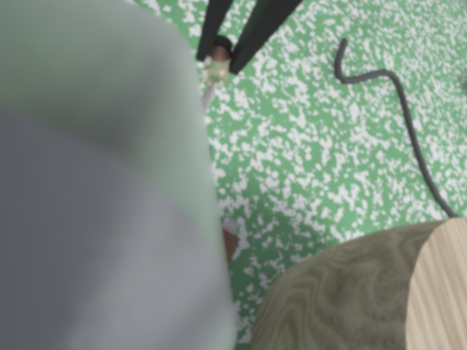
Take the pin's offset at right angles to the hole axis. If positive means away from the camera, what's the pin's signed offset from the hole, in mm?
+1 mm
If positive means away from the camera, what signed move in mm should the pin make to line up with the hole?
-1 mm
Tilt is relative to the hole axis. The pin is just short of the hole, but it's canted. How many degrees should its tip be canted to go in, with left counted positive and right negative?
+9.2°
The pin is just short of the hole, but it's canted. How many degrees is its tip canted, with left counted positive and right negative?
-9.2°
